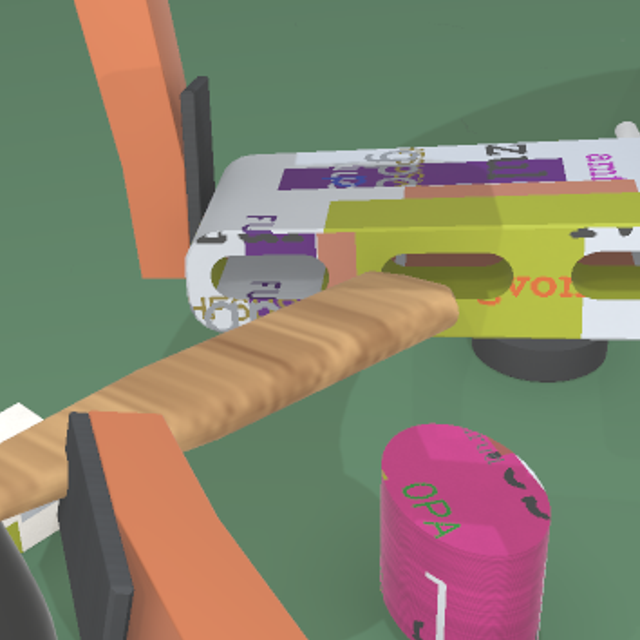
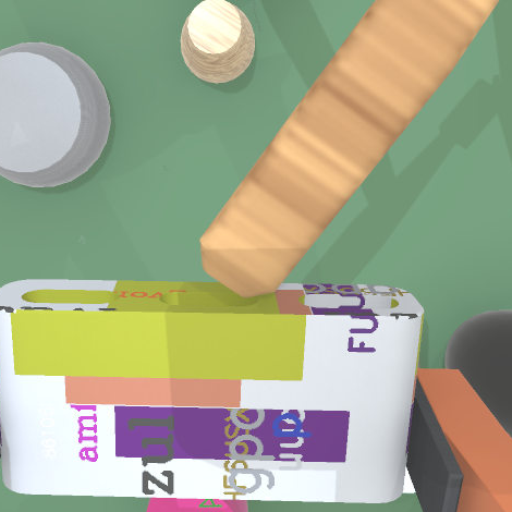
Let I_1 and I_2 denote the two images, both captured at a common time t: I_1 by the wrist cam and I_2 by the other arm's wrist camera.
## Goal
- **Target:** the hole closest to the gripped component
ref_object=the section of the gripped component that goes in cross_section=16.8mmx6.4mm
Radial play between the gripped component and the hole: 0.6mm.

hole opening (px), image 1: (445, 276)
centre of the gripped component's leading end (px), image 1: (423, 291)
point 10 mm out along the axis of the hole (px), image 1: (444, 304)
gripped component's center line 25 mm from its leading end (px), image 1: (311, 342)
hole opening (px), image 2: (208, 298)
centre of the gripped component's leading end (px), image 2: (225, 281)
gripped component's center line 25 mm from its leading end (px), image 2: (309, 171)
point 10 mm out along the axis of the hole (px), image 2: (209, 246)
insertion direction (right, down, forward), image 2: [-0.01, 0.95, 0.33]
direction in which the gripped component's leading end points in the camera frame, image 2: [-0.56, 0.75, 0.35]
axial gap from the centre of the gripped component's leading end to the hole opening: 3.0 mm
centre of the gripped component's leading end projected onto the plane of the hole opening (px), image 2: (224, 297)
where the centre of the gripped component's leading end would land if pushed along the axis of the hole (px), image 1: (424, 283)

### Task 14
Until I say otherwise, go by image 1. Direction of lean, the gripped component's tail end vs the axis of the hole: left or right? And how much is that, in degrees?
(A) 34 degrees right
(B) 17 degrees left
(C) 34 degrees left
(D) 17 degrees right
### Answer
C

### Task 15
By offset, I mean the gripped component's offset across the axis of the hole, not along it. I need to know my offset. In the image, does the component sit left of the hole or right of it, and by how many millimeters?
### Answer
Left of it, 2.9 mm

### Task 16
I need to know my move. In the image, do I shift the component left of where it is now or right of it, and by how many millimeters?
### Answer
Right of it, 2.9 mm

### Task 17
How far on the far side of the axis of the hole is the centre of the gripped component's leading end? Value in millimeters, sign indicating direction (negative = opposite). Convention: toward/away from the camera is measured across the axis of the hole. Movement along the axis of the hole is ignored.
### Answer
1.3

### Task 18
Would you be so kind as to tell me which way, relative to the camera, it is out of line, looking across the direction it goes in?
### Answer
Away from the camera

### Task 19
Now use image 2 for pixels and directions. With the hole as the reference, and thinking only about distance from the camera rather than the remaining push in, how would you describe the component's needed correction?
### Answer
Closer to the camera

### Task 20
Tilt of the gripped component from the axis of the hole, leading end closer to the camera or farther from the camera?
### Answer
farther
